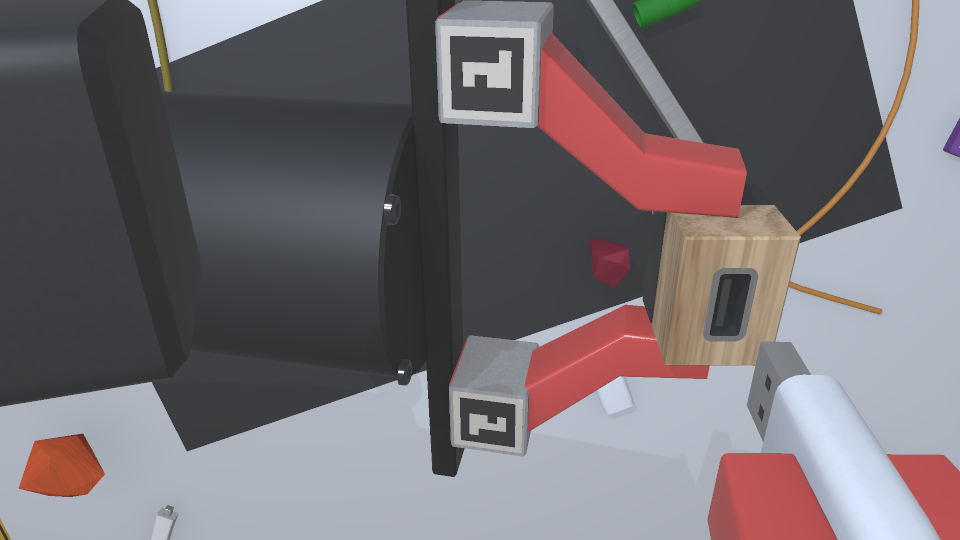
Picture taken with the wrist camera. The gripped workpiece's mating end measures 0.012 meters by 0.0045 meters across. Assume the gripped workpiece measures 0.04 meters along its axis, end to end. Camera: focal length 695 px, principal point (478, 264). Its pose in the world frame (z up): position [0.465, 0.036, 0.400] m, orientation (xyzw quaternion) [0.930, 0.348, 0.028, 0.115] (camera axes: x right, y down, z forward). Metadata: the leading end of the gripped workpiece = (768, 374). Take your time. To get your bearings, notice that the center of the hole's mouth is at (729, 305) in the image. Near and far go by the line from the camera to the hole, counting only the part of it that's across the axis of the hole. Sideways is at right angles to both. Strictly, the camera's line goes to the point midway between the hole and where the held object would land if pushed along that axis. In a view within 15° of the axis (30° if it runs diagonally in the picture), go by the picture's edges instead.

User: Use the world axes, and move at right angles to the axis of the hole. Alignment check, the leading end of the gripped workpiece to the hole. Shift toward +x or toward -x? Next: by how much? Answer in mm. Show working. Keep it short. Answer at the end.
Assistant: Move to the right ≈ -0.1 mm, along [0.31, 0.94, 0.14]
Move away from the viewer ≈ 0.2 mm, along [0.93, -0.27, -0.23]
x: -0.1 × 0.31 + 0.2 × 0.93 = 0.2 mm
Answer: +x, 0.2 mm
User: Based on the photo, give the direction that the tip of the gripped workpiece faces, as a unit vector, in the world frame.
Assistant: [-0.14, 0.21, -0.97]
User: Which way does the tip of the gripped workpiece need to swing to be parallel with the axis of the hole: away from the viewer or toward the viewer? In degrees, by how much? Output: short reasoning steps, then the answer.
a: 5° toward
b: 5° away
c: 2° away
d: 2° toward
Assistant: If it were straight, the gripped workpiece would be seen about 43° from end-on
It's seen about 41° from end-on
Its tail end leans 43 - 41 = 2° toward the viewer, so its tip points away from the viewer
Answer: d
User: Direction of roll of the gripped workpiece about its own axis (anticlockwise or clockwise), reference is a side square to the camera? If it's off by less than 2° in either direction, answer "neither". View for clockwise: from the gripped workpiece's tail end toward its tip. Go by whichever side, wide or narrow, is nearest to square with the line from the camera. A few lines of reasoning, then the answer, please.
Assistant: Across its tip, its midline runs from (752, 373) to (783, 374)
Square to the camera, that would run from (753, 380) to (783, 368)
So it's rolled about 31° clockwise
Answer: clockwise
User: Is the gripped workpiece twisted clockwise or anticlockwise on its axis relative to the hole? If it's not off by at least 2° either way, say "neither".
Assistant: neither
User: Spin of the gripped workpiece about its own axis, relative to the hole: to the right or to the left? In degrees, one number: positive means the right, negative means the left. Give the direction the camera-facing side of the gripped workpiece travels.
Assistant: 0
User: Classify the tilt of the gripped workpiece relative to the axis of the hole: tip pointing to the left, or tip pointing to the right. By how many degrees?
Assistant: right, 1°
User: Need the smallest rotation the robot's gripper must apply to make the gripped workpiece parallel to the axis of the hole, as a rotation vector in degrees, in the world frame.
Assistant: [0, 2, 0]
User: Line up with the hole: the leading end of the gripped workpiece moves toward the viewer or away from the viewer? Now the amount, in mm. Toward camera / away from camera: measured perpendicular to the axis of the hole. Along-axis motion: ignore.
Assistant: away, 0.2 mm
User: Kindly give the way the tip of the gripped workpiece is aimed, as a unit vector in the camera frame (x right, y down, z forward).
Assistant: [0.05, -0.47, 0.88]
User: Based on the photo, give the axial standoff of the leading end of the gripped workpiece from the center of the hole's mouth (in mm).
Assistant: 19.3 mm
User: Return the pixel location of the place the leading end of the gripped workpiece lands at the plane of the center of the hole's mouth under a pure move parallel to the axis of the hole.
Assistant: (730, 304)
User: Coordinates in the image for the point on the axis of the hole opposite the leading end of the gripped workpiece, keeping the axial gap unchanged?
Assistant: (767, 375)
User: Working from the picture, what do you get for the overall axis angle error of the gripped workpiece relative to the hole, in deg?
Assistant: 2°
